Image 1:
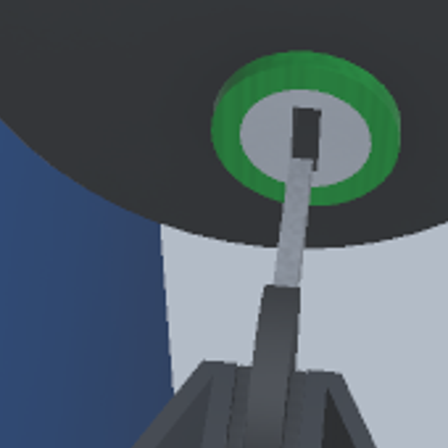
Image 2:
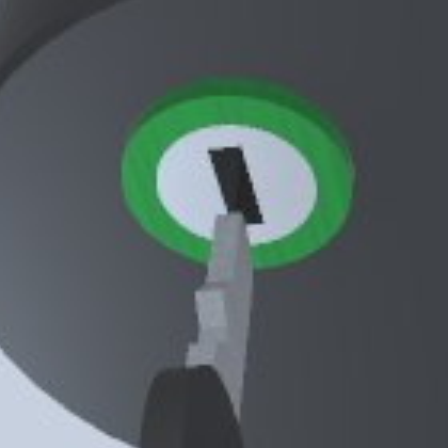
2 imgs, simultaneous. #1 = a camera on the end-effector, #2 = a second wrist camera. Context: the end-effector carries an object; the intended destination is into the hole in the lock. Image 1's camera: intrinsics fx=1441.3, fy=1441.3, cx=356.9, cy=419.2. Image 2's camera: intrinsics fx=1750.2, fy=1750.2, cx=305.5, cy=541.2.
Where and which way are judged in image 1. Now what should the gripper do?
It's lined up and straight, so push it straight in.
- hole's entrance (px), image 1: (305, 139)
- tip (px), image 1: (302, 168)
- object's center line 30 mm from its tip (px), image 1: (274, 382)
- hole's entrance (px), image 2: (236, 187)
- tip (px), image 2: (232, 224)
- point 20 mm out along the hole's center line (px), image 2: (216, 348)
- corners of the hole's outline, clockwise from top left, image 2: (207, 149), (241, 145), (264, 223), (231, 226)
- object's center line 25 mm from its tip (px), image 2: (207, 437)
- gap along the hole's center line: 4.7 mm
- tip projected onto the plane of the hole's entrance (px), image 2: (236, 188)
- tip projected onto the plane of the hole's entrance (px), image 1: (305, 139)
